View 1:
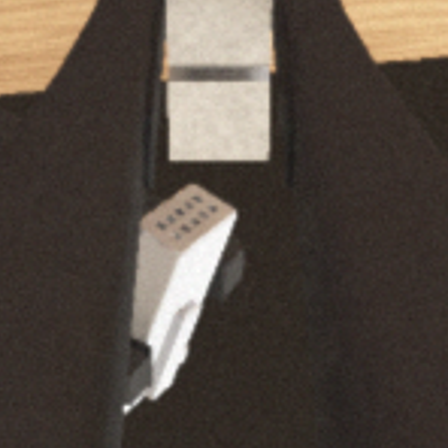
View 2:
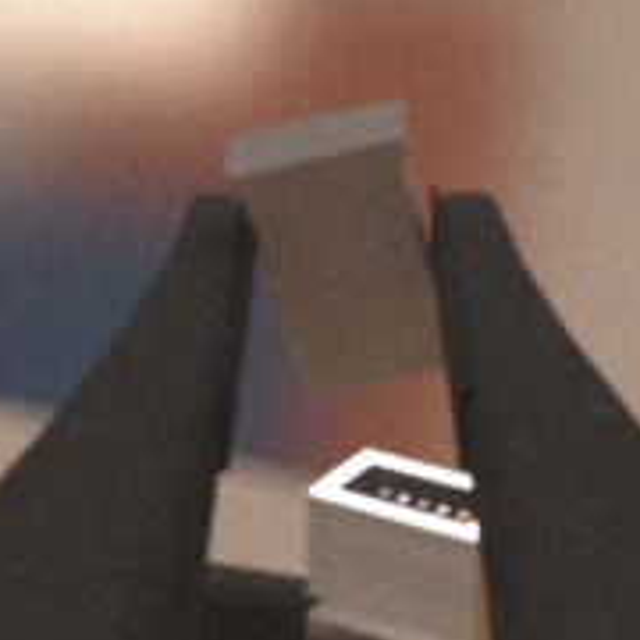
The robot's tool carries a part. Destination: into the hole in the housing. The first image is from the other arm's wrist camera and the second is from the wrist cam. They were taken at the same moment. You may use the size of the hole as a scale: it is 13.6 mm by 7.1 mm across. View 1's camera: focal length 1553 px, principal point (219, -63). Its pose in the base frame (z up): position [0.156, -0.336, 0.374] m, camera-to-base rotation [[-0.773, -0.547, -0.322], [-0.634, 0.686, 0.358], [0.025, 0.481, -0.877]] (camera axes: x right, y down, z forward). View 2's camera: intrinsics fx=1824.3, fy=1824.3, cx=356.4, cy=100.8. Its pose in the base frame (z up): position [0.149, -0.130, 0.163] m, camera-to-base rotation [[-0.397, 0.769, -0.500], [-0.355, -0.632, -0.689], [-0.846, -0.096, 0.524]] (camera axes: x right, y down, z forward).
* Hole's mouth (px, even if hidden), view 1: (219, 110)
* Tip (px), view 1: (187, 217)
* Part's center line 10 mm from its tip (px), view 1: (159, 288)
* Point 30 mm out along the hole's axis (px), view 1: (219, 316)
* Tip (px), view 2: (380, 363)
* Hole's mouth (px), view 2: (418, 493)
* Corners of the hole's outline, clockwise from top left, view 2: (331, 489), (371, 460), (505, 496), (468, 528)
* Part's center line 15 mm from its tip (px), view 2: (336, 215)
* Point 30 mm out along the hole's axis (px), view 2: (426, 165)
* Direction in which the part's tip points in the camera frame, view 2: [0.24, 0.87, 0.43]
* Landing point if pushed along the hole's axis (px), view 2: (377, 502)
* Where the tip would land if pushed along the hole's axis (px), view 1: (186, 123)

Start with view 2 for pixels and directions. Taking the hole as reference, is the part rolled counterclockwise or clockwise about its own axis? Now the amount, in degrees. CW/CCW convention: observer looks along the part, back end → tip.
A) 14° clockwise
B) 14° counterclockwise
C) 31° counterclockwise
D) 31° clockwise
C

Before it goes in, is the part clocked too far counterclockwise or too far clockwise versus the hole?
counterclockwise

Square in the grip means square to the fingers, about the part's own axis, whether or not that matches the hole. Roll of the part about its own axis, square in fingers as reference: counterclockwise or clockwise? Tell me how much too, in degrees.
Counterclockwise, 1°

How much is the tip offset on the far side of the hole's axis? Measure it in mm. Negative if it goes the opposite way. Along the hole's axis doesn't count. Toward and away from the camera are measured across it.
-2.0

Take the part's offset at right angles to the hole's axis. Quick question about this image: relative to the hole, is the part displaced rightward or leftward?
It's displaced leftward.

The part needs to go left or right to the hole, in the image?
Right

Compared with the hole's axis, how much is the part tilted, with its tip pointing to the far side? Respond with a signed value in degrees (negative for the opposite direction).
+13

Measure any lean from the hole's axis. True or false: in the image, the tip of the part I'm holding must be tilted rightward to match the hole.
False

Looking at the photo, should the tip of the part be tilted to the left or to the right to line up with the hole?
To the left.

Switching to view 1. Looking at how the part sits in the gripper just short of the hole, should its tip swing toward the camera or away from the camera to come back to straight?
Its tip should swing 6° toward the camera.
